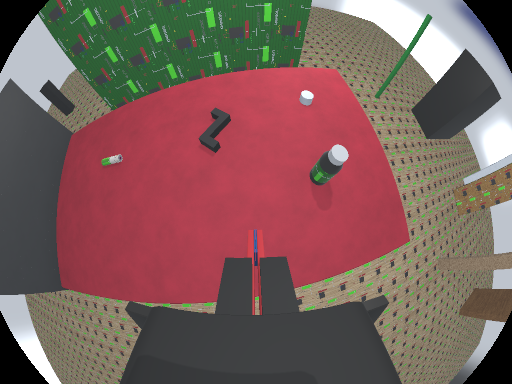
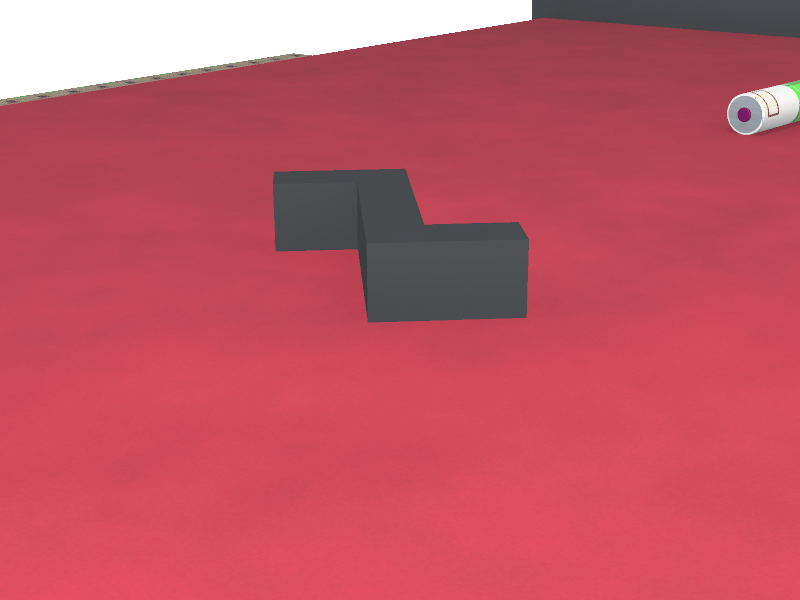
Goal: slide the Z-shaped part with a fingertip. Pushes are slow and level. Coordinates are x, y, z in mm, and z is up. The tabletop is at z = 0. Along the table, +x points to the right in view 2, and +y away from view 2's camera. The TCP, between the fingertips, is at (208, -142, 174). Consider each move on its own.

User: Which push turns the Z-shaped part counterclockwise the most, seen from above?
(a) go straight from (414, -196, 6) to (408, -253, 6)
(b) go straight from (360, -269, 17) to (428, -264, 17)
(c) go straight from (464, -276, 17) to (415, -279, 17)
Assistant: (b)

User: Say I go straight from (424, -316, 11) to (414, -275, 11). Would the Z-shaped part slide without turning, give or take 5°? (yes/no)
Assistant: yes

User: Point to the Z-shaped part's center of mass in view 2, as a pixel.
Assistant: (388, 237)

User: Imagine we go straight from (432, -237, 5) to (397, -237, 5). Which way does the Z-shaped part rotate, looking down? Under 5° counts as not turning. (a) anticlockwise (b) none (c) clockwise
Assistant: a

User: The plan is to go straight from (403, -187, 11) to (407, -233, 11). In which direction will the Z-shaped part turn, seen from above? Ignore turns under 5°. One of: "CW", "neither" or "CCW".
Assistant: neither

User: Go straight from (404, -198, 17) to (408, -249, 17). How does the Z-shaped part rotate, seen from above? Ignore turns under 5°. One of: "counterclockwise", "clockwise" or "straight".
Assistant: straight

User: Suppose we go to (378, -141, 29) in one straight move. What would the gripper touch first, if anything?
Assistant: Nothing

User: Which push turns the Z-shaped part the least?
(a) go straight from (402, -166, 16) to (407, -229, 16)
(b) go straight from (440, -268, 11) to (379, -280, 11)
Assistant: (a)
